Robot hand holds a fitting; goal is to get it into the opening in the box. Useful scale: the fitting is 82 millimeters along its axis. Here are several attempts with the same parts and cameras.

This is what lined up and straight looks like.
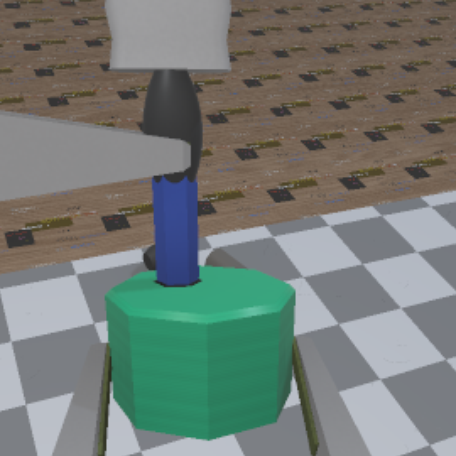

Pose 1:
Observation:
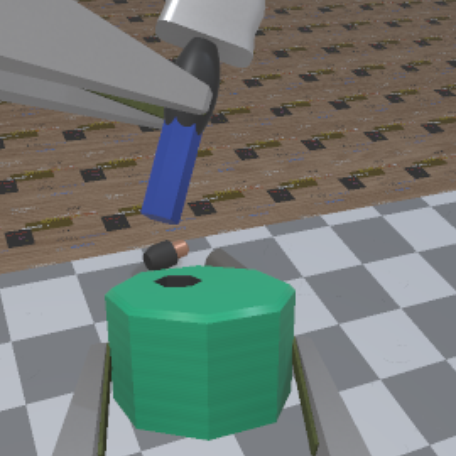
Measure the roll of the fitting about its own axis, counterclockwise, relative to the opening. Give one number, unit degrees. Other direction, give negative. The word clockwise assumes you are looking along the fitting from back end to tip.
3
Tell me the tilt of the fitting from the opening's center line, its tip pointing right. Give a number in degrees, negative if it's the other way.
-17
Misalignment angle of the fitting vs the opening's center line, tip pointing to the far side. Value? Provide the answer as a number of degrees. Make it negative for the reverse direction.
-18
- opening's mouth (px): (178, 280)
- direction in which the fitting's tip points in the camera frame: [-0.25, 0.97, 0.03]
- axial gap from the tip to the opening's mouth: 10.5 mm

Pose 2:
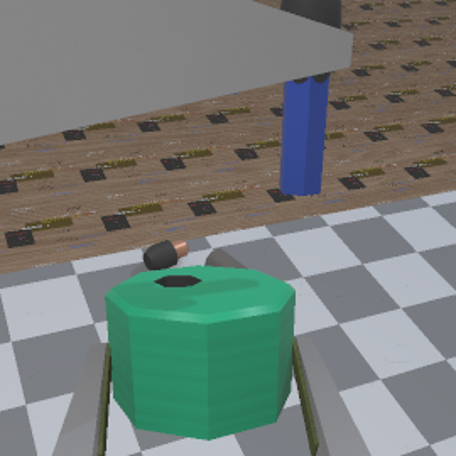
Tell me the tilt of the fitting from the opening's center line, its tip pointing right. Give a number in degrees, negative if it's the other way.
-1
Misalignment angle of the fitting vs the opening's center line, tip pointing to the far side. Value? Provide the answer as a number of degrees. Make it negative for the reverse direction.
4
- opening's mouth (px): (178, 280)
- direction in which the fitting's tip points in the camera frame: [-0.01, 0.90, 0.44]
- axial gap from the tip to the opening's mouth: 17.5 mm

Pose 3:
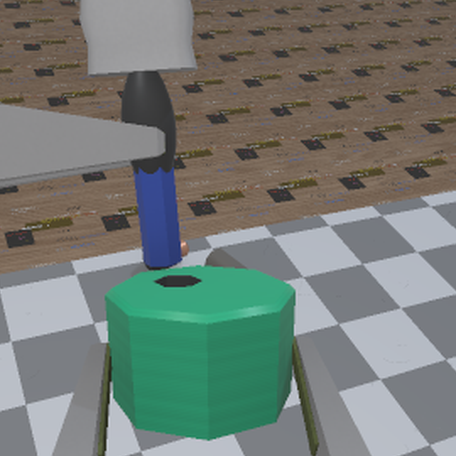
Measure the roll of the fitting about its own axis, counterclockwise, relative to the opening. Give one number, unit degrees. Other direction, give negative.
-8
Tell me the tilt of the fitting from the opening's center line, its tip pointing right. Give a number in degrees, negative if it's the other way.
3
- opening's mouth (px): (178, 280)
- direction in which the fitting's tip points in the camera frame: [0.06, 0.92, 0.38]
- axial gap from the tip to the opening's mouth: 0.8 mm

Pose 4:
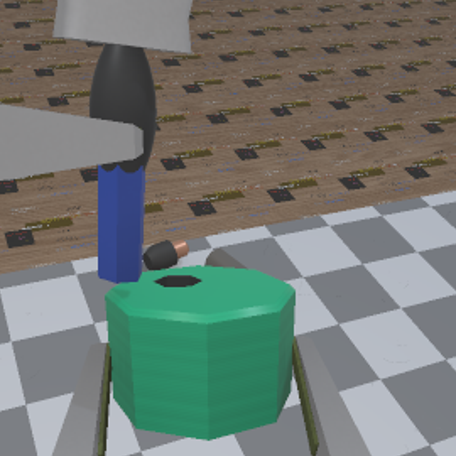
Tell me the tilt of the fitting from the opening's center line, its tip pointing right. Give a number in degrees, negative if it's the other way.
-5
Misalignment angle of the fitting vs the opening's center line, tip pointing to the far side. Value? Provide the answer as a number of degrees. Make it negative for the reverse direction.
4
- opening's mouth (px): (178, 280)
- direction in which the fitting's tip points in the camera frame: [-0.10, 0.90, 0.43]
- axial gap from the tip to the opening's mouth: 3.2 mm
